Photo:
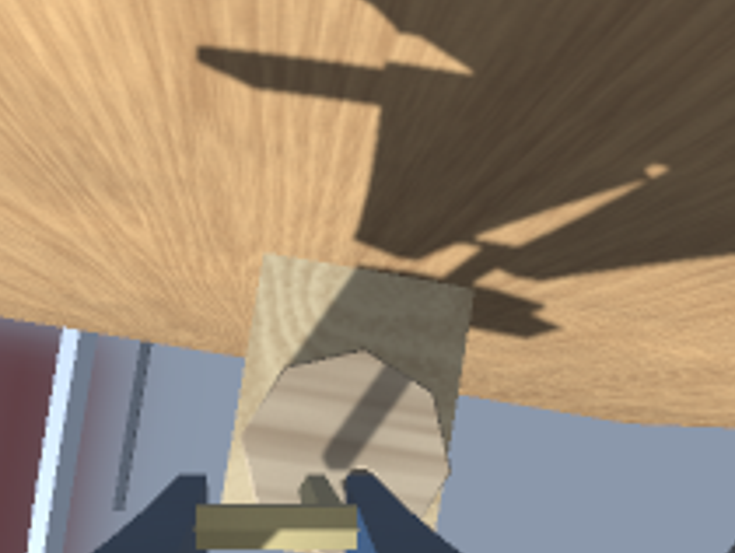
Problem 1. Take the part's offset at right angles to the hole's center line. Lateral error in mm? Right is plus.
-8.7 mm
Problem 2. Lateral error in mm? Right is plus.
-8.7 mm
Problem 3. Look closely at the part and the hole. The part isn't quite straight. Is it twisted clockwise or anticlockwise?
anticlockwise
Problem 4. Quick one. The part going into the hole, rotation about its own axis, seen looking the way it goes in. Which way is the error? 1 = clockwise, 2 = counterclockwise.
2
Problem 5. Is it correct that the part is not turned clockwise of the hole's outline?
Yes
